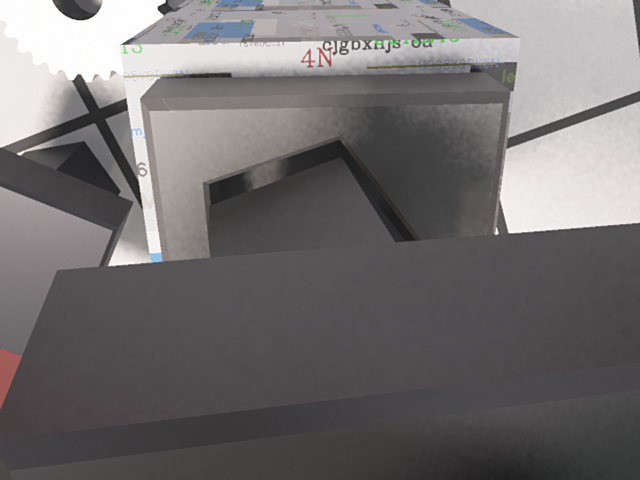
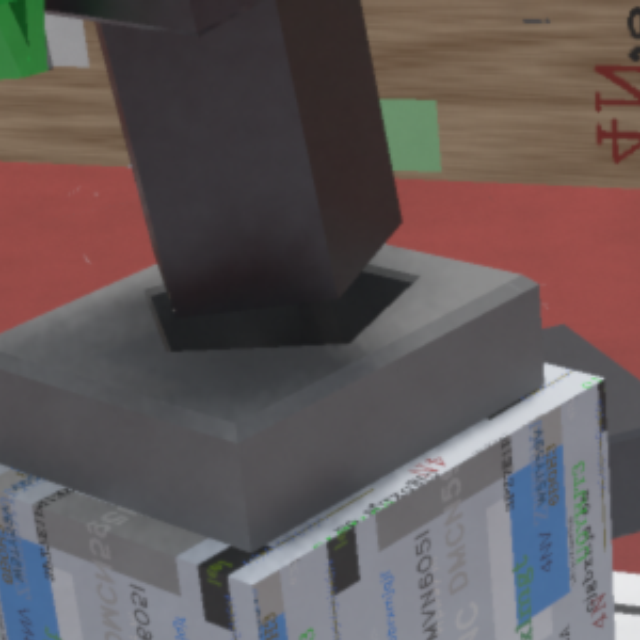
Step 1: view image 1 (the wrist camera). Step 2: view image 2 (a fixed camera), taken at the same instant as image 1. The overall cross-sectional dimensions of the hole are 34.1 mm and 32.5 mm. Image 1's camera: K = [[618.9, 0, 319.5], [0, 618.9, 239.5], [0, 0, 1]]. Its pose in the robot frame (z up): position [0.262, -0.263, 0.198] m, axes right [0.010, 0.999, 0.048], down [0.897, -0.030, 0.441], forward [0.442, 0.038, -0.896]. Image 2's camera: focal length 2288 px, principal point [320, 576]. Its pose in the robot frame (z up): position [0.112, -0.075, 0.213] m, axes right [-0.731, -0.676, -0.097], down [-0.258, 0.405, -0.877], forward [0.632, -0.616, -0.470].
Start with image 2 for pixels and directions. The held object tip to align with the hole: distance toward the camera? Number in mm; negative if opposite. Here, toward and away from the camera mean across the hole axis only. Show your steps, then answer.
Image 2: tip at [271, 257], hole at [274, 300]
Image 1: tip at [305, 260], hole at [305, 244]
Let g be the gap along the axis, d the offset away from image 2's camera, and s the offset to the right in image 2
s ≈ 0.2 mm
In image 2 it looks 5.3 mm out along the axis: 0.93 g + 0.36 d = 5.3
In image 1 it looks -0.1 mm across the axis (right is positive): -0.72 d - 0.7 s = -0.1
Solving: g = 5.7 mm, d = -0.1 mm
Answer: -0.1
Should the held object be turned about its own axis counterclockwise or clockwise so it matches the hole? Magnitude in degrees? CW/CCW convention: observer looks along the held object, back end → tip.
1 deg counterclockwise
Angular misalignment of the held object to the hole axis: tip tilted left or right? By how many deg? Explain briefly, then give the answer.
Tip at [271, 257]
30 mm back along its center line: [219, 27]
If it were straight, that would be at [244, 17]
The difference has a component of 25.5 px left
At about 8.51 px/mm, that's 25.5 / 8.51 = 3.0 mm
Its back end leans asin(3.0 / 30) = 6° that way, so its tip points right
Answer: 6 deg right
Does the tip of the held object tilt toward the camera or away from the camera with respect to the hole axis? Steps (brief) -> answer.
If it were straight, the held object would be seen about 70° from end-on
It's seen about 65° from end-on
Its back end leans 70 - 65 = 5° toward the camera, so its tip points away from the camera
Answer: away
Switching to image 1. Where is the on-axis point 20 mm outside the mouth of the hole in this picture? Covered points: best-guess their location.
[309, 313]
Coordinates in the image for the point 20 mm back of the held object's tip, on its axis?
[330, 336]
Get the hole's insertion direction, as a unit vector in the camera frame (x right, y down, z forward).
[-0.05, -0.44, 0.90]
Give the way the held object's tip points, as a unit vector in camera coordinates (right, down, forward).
[-0.18, -0.44, 0.88]
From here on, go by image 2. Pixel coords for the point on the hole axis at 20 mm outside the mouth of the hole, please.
[256, 146]
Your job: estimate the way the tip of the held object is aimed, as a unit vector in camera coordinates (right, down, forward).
[0.19, 0.82, 0.54]
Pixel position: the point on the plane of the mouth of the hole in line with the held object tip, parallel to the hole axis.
[276, 300]
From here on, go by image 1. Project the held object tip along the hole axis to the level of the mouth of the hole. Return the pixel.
[304, 243]
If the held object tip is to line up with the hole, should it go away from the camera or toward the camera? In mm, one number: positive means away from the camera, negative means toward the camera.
+0.3
